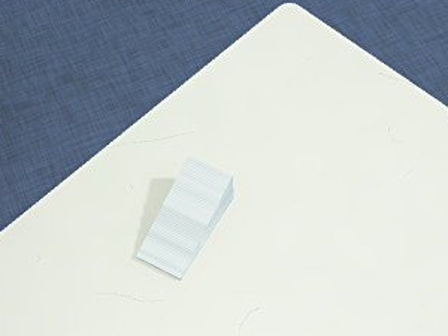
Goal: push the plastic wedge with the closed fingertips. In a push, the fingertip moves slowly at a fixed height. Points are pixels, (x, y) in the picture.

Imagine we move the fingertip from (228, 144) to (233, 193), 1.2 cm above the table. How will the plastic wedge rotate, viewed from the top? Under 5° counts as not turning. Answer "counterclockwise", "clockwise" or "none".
clockwise
